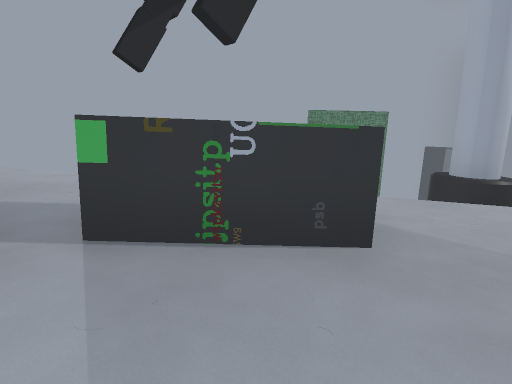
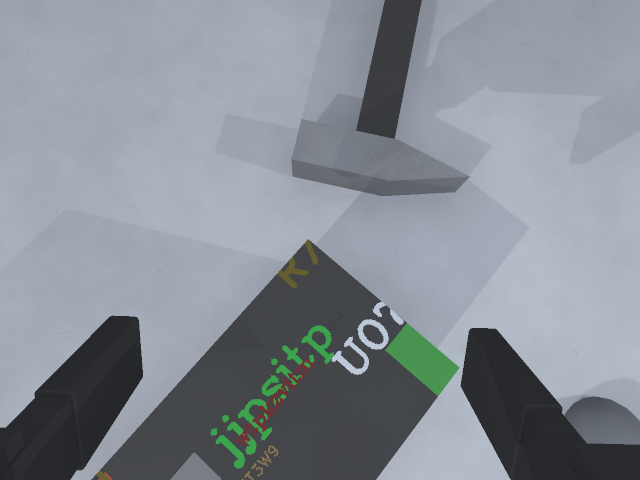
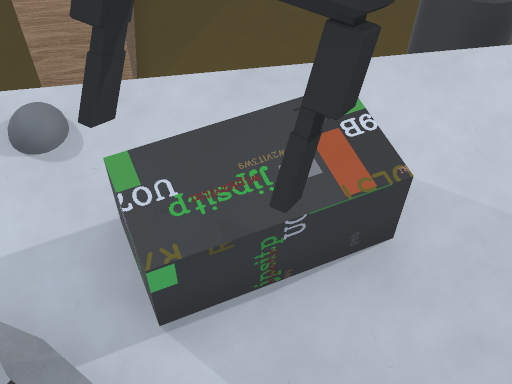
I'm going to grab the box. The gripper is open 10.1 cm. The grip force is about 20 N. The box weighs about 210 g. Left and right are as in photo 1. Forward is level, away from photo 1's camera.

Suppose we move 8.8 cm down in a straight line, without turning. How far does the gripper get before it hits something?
About 3.6 cm
